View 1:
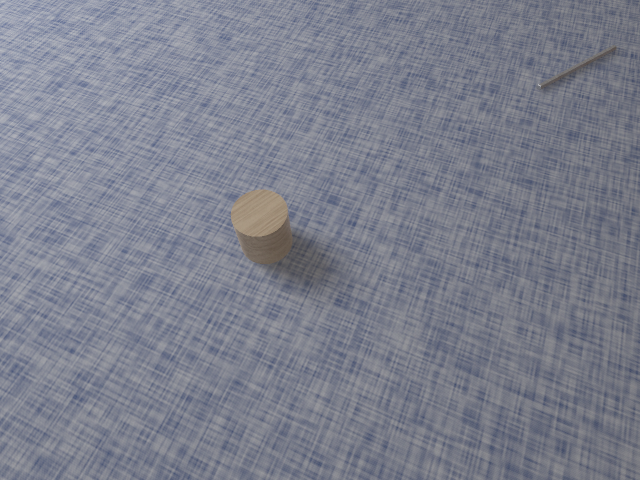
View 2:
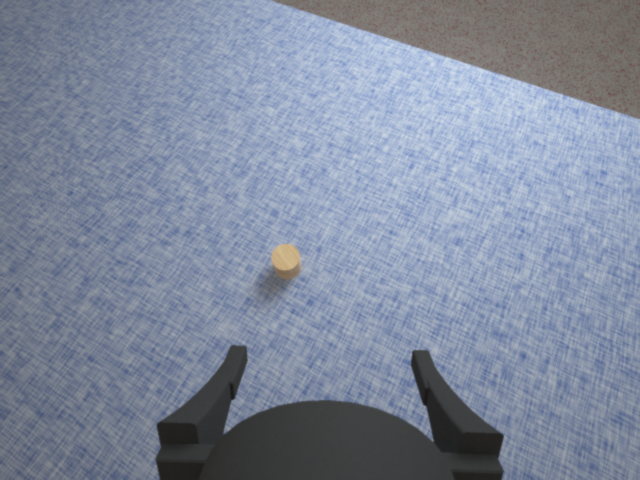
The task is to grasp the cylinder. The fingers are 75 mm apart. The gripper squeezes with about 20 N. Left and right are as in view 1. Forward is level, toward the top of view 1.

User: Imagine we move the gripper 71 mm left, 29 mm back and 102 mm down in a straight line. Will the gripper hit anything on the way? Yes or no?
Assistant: No
